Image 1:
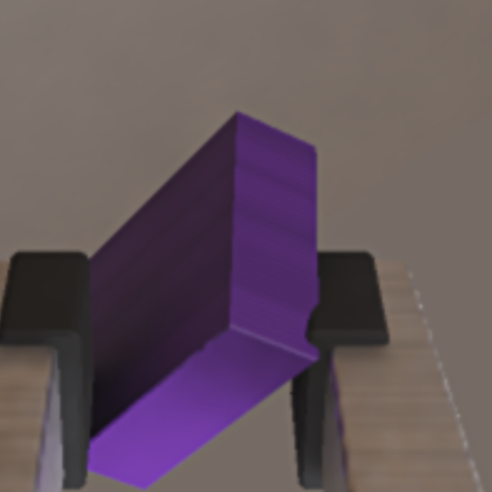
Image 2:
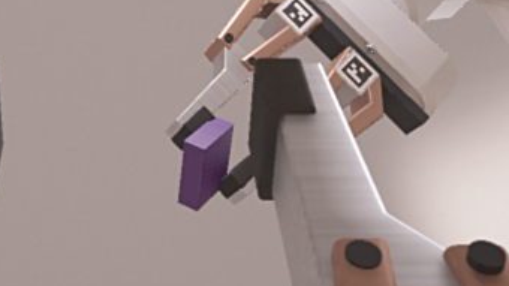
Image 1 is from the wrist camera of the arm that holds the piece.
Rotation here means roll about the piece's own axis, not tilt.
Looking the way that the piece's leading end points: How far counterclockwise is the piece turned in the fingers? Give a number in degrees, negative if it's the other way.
-32

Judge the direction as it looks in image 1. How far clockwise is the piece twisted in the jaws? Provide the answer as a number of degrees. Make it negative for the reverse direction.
32

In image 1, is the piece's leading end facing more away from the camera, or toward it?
away

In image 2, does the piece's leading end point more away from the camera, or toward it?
toward

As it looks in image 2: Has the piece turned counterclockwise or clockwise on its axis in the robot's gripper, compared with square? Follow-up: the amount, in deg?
counterclockwise, 32°

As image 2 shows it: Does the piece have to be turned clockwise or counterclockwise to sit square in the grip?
clockwise
